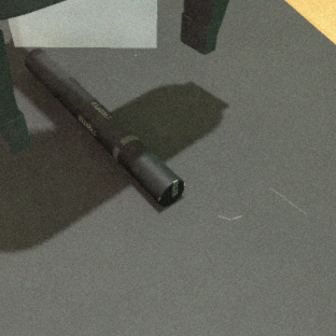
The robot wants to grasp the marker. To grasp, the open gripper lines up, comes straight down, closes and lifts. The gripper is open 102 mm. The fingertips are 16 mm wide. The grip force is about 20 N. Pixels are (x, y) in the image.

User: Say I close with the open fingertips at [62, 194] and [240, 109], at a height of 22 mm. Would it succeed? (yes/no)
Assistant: no
